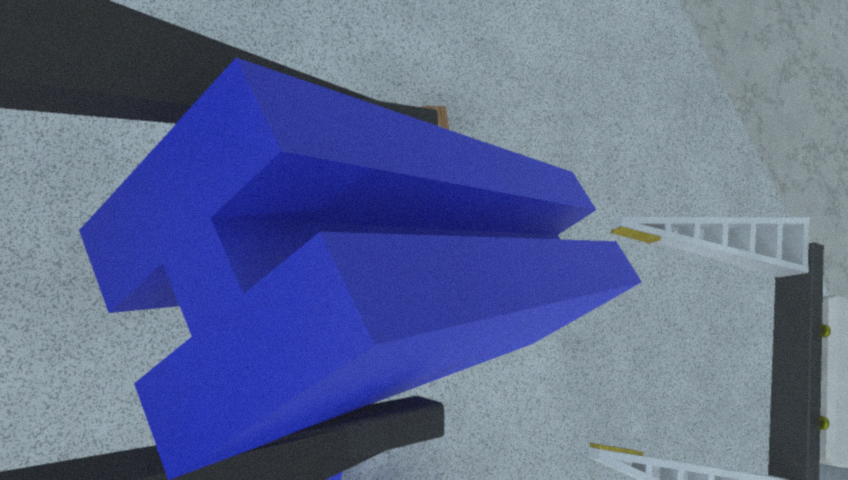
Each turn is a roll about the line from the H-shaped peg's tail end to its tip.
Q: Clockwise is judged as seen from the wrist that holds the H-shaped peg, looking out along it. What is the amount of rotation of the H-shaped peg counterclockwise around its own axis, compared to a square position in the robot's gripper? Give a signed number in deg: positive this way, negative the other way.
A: 30
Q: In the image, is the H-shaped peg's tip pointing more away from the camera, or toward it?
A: away
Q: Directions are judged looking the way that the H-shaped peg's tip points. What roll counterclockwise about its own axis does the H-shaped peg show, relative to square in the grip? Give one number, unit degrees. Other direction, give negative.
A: 30
